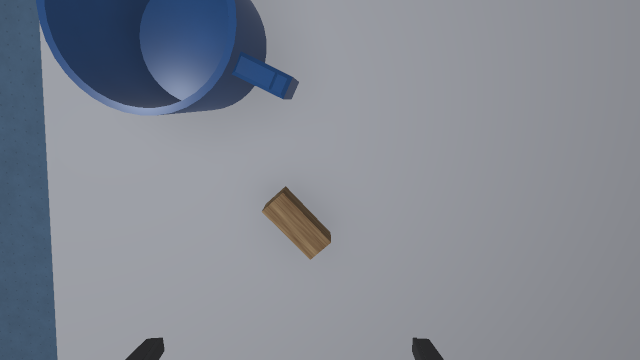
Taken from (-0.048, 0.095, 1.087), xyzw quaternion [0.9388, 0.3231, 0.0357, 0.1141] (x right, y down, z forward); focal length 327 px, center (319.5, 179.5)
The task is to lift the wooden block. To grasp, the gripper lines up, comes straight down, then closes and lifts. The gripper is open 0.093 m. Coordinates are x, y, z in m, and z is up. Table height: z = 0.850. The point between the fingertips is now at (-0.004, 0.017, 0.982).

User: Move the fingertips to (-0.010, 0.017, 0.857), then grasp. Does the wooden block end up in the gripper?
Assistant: Yes

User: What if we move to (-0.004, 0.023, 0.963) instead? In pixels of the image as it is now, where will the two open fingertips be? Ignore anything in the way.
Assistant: (191, 303) and (408, 303)

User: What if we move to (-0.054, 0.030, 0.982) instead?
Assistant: (58, 241) and (326, 241)
